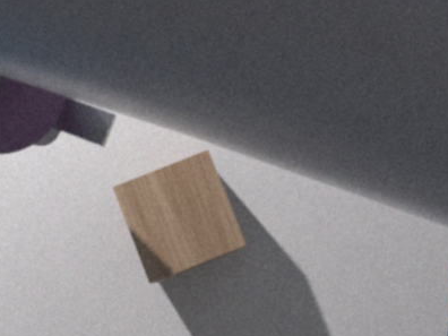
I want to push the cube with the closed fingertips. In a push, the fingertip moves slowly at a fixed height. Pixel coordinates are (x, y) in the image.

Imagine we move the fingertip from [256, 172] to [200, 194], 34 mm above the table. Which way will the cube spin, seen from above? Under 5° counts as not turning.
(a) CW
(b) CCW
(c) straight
b
